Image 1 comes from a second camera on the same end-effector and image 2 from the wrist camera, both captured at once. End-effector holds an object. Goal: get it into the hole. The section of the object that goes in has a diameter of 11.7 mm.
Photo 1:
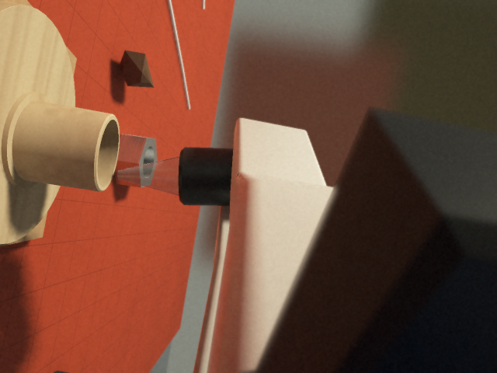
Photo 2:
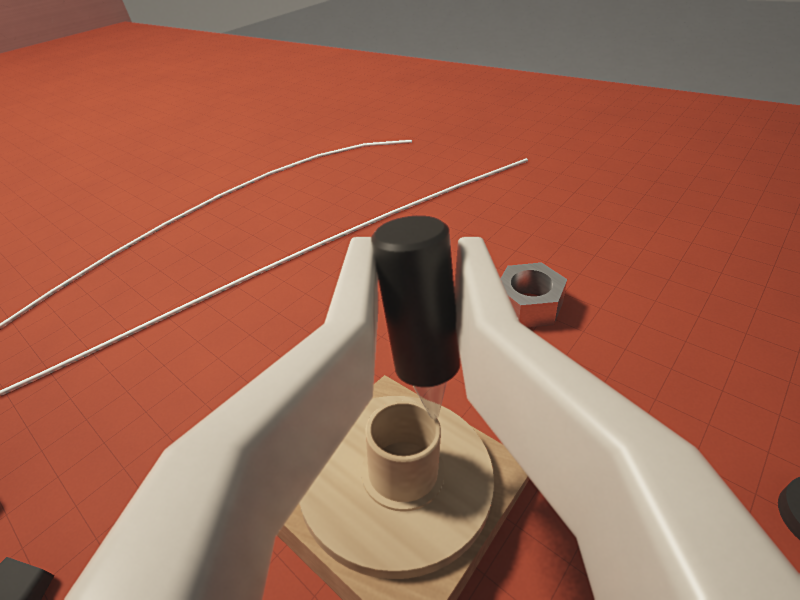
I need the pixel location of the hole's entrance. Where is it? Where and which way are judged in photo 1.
[109, 153]
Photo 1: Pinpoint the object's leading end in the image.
[118, 174]
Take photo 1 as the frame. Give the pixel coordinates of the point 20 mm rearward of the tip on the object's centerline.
[189, 176]
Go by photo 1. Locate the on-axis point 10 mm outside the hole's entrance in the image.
[147, 159]
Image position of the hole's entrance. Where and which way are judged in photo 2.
[403, 428]
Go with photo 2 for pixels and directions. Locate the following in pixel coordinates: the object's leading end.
[434, 416]
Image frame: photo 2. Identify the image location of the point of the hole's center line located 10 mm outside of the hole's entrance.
[403, 402]
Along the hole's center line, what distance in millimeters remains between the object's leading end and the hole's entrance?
1.5 mm
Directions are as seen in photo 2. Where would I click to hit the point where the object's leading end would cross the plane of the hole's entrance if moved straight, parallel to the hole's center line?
[434, 419]
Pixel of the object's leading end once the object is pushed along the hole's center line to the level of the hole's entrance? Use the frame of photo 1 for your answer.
[112, 173]
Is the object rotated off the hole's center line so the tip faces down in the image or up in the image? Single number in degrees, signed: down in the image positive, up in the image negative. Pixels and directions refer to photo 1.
8
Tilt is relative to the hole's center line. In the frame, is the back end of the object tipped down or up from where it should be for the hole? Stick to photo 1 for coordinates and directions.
up
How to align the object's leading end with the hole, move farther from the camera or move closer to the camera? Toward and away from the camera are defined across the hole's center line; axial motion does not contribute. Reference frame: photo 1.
closer
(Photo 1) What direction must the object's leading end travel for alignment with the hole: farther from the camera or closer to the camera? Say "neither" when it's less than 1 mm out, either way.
closer
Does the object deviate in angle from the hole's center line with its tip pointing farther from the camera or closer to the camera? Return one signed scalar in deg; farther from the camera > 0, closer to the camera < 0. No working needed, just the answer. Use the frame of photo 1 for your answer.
2
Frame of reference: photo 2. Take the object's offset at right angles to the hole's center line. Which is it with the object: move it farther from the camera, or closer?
Move it closer to the camera, 3.4 mm.
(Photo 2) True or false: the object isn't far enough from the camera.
False
